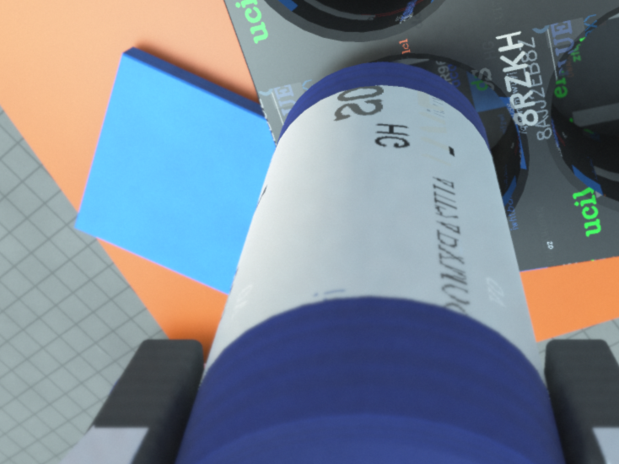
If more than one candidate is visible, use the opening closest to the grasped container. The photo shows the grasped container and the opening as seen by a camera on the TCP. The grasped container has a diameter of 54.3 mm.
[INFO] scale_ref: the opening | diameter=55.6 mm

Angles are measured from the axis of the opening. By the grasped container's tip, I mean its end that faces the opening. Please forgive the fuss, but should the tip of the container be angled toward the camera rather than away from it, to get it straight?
No

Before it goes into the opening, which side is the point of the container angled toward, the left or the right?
It's angled toward the left.

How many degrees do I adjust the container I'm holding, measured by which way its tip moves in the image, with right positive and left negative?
8°

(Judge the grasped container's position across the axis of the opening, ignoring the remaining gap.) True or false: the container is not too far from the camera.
True

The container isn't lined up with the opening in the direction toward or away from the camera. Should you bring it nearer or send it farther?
Farther

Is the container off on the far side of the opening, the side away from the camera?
No

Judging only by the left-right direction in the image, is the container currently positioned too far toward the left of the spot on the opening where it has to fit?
Yes

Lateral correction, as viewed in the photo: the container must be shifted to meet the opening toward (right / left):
Right
